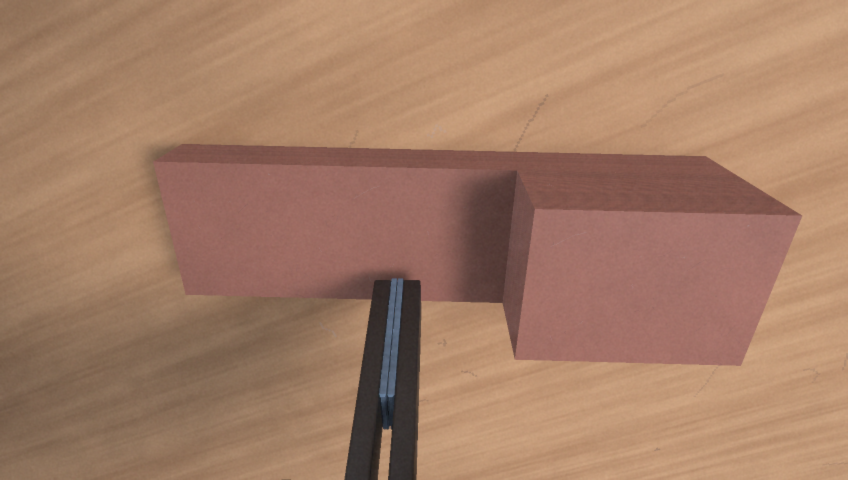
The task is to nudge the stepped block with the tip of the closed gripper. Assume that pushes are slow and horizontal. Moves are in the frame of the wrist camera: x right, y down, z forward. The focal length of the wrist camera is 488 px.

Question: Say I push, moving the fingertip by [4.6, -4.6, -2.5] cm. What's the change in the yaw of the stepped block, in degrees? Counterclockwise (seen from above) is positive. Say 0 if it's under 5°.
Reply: -9

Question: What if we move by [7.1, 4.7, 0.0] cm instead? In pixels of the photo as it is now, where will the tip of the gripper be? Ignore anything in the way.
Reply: [664, 469]

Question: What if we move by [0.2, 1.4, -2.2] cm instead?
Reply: [400, 369]

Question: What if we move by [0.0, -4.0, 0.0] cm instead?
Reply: [398, 145]

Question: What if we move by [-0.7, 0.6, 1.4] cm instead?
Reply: [378, 311]

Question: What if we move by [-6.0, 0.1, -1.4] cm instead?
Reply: [144, 304]

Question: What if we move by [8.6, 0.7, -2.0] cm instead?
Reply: [770, 336]
